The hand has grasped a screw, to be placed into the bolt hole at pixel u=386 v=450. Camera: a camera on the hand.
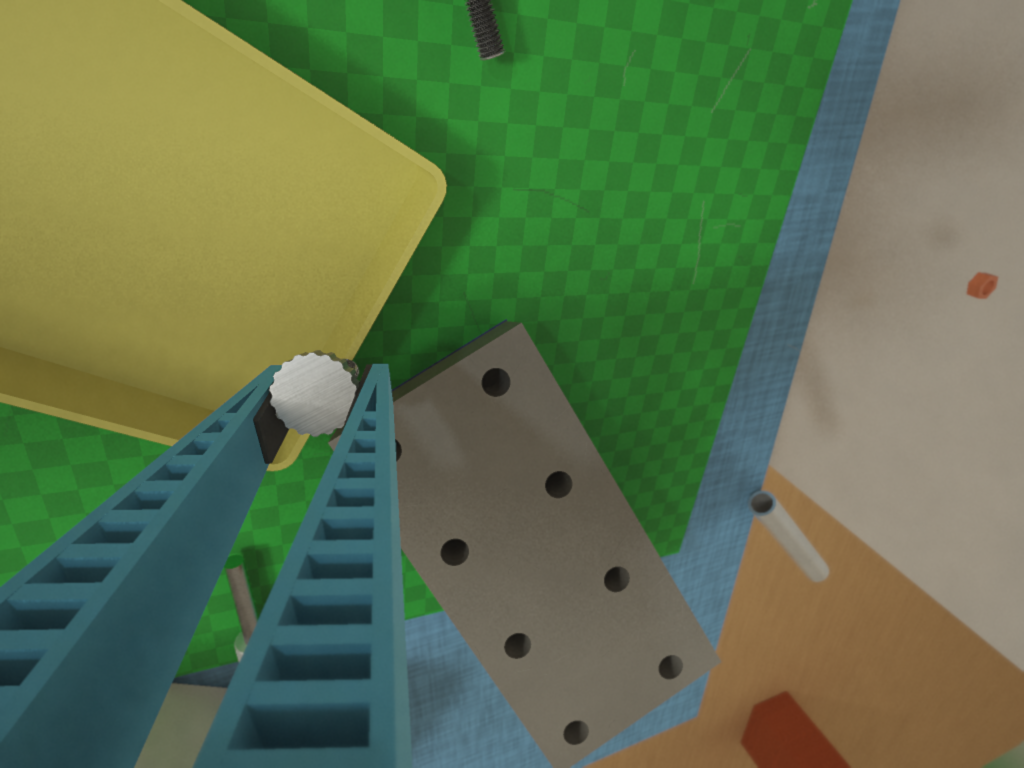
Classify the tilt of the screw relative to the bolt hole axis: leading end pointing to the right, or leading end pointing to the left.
Right

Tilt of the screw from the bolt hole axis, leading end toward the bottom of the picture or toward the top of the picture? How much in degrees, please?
Up, 1°

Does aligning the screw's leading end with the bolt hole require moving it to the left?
No

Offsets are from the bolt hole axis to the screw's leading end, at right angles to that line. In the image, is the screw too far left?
Yes

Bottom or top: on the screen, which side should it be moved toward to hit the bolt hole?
bottom

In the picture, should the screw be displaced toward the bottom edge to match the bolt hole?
Yes

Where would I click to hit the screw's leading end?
(345, 371)

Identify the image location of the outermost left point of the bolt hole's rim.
(371, 451)

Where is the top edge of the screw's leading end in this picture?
(344, 358)

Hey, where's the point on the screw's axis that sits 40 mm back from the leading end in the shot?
(316, 393)

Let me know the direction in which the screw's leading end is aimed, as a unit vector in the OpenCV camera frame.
[-0.11, -0.15, 0.98]

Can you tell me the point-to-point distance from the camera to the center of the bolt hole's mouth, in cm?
19.8 cm

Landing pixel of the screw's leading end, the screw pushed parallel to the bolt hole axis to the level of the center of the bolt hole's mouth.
(348, 368)
